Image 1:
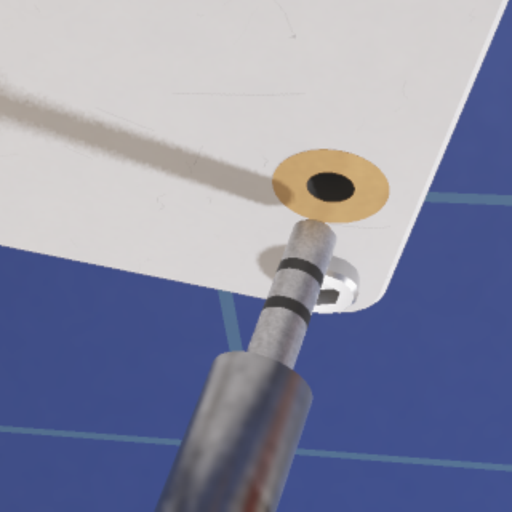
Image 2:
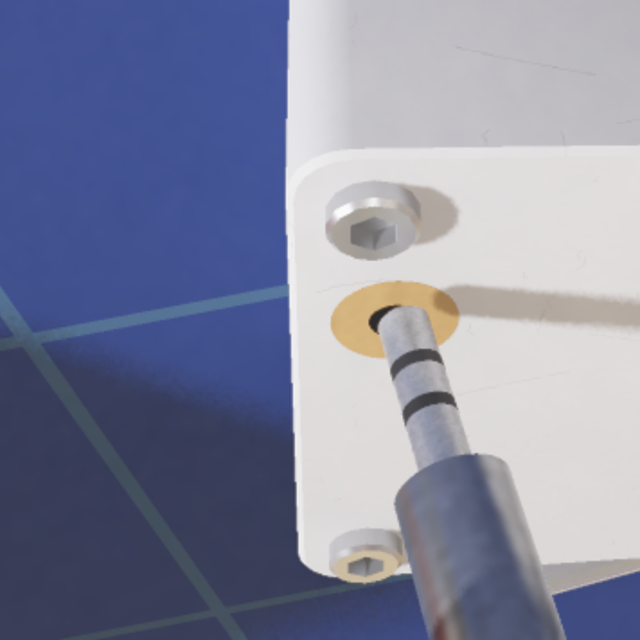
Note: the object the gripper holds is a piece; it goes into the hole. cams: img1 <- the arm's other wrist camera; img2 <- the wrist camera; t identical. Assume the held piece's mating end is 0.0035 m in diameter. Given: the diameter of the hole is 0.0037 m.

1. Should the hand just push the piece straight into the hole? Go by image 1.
Not yet. Swing the piece's tail end 11° right, pivoting on its tip. Shift the piece 0.7 mm right and 2.9 mm towards the camera. Then slide it straight in.
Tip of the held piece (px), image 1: [316, 229]
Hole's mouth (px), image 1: [330, 187]
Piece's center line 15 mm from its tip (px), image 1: [257, 395]
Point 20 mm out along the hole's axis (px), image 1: [305, 424]
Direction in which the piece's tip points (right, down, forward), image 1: [0.33, -0.68, 0.66]
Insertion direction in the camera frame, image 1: [0.15, -0.71, 0.69]
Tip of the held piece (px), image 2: [401, 317]
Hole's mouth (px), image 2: [395, 320]
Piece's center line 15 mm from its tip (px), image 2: [457, 503]
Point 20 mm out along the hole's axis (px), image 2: [406, 583]
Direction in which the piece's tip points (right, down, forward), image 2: [-0.33, -0.67, 0.66]
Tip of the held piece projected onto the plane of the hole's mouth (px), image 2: [400, 294]
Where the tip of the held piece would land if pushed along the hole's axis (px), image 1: [319, 209]
